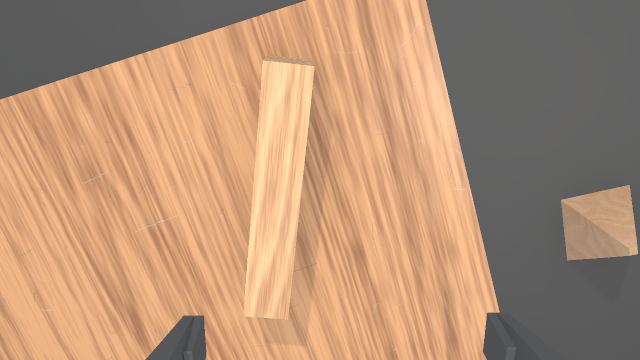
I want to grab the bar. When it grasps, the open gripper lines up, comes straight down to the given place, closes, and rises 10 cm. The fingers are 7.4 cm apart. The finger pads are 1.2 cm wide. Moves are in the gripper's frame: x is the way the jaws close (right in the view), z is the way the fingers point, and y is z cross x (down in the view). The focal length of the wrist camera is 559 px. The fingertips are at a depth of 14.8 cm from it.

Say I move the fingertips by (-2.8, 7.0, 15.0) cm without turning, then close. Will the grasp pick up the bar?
Yes

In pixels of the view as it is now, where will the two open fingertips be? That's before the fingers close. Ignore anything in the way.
(210, 289) and (343, 288)

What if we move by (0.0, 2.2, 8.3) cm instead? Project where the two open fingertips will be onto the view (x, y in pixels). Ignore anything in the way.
(244, 266) and (421, 264)

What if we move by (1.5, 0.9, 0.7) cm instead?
(266, 345) and (526, 342)

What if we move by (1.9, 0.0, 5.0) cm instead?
(285, 252) and (495, 251)

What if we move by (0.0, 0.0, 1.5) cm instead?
(214, 304) and (468, 302)

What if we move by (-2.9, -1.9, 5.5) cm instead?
(147, 197) and (360, 195)

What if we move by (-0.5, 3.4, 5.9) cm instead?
(225, 323) and (418, 321)

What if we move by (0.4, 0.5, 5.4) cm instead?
(243, 261) and (448, 259)
